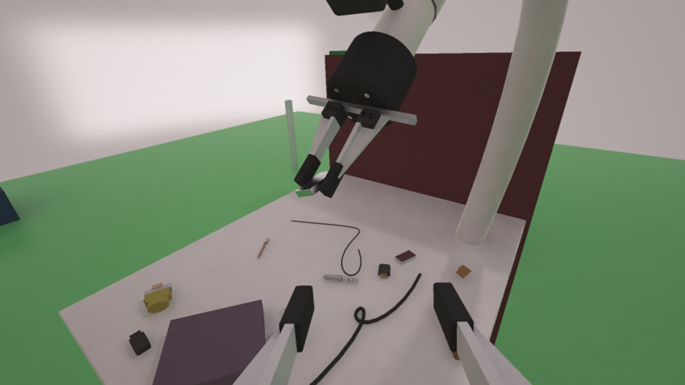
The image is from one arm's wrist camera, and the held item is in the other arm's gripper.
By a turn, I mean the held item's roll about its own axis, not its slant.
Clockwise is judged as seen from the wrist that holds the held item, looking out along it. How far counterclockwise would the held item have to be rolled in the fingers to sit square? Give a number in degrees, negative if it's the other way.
26
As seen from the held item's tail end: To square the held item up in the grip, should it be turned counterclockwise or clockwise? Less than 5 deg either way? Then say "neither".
Counterclockwise
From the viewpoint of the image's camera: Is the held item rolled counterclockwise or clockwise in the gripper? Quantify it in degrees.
Counterclockwise, 26 deg
